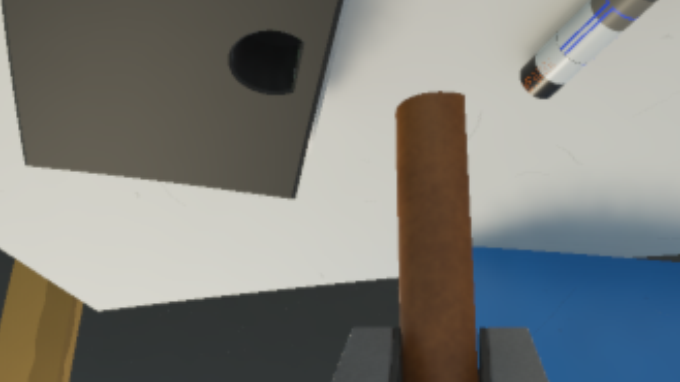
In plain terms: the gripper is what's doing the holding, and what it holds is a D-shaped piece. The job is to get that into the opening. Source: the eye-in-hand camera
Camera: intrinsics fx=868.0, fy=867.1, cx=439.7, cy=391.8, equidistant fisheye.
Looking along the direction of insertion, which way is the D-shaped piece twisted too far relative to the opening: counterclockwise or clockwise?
counterclockwise
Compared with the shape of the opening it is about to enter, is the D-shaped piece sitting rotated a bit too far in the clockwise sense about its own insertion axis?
No
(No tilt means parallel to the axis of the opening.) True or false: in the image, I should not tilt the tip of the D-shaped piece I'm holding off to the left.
True
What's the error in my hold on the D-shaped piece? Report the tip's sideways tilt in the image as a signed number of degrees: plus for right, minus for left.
-4°
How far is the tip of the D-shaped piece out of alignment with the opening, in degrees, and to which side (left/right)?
4 degrees, left
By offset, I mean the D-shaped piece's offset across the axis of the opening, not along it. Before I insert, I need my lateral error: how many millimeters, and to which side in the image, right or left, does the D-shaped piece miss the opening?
34.0 mm, right
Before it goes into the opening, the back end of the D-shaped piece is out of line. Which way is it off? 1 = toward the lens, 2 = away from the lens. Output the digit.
2
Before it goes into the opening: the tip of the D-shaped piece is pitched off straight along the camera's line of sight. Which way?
Toward the lens
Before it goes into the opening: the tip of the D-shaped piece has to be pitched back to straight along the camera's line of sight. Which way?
Away from the lens
